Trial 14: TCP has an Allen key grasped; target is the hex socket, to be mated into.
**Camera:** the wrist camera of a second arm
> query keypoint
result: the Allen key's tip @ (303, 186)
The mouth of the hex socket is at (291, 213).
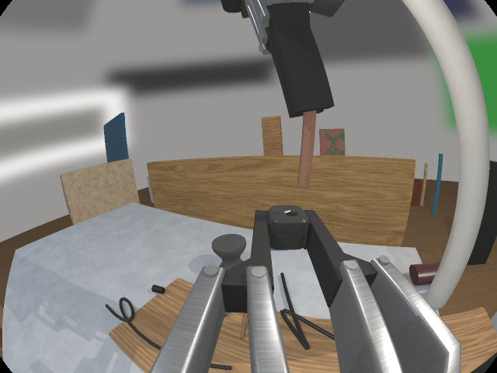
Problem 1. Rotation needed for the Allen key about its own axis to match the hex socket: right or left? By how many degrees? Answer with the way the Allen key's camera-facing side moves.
Unclear from this view: somewhere between 11.0° left and 26.0° right. A closer look or another angle would help.
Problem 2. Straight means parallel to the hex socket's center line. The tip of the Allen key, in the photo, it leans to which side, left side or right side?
left
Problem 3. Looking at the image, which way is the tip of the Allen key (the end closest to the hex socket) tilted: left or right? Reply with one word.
left
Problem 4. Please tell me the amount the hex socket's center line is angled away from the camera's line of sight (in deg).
67.6°
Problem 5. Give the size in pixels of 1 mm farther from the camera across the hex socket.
0.7
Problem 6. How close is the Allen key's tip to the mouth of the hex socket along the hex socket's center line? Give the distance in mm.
14.3 mm
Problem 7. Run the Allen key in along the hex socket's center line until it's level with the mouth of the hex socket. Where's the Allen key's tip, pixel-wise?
(300, 213)
